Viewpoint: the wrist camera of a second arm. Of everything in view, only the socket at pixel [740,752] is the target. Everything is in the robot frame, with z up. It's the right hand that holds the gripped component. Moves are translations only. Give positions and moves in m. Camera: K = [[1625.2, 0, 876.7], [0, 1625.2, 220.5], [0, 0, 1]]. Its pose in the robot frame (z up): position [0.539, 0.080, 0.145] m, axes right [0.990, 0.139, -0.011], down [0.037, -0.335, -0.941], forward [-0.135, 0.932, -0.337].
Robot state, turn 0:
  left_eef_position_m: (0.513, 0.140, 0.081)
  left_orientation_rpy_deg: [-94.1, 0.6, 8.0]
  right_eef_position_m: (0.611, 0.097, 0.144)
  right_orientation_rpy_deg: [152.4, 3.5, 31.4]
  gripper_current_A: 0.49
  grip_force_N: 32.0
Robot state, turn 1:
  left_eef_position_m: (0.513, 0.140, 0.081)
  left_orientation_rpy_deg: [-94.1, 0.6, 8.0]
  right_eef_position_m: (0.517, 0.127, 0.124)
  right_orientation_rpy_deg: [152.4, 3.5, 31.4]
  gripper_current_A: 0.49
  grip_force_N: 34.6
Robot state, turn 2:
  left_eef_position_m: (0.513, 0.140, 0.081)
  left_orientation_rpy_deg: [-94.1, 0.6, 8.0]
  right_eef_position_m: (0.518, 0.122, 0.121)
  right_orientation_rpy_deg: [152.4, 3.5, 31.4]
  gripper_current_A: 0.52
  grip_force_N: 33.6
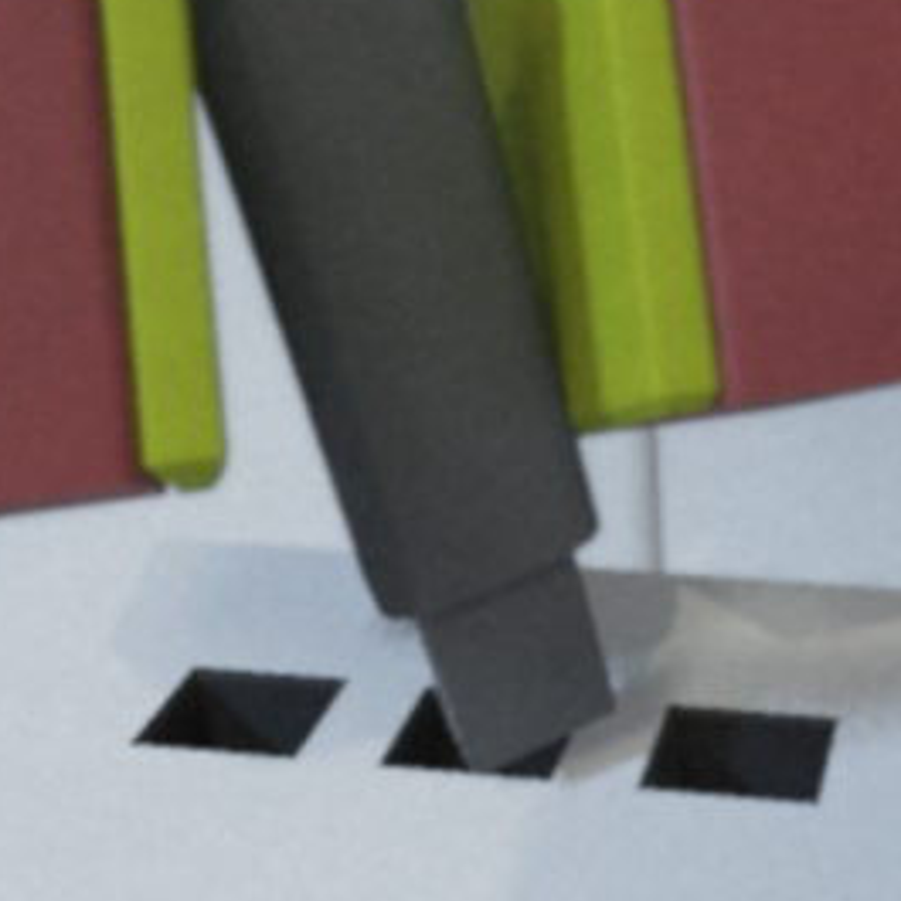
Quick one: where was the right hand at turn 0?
(0.611, 0.097, 0.144)

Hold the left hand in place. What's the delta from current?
(0.000, 0.000, 0.000)
